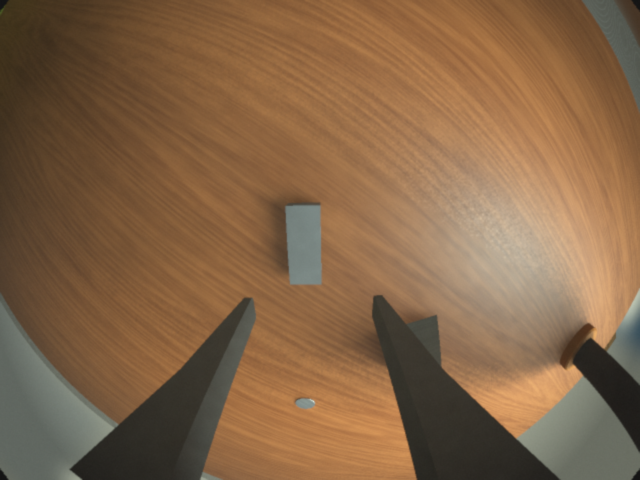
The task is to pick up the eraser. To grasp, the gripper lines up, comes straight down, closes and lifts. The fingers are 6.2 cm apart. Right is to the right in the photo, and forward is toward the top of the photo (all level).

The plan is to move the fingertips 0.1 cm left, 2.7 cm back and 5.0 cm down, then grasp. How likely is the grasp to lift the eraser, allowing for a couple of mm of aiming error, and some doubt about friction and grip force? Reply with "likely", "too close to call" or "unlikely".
unlikely

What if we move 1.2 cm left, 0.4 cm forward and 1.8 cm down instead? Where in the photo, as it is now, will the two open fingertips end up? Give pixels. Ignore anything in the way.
(242, 284) and (347, 283)

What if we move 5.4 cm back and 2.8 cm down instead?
(273, 346) and (357, 345)
